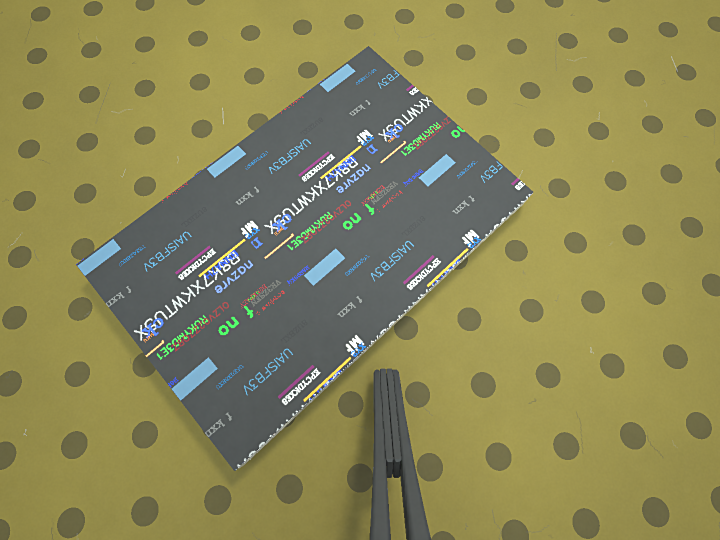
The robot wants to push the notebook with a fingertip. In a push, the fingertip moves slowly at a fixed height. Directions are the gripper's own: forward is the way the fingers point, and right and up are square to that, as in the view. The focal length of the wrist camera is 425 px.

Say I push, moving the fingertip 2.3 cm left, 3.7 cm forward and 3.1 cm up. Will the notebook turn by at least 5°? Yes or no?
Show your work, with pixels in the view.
The push goes from (385, 376) to (321, 247).
In the view, it goes mostly up.
The center of mass is at (312, 233).
The push's line passes through the center of mass.
Pushing up, through the center of mass, slides it with almost no turn.
Answer: No
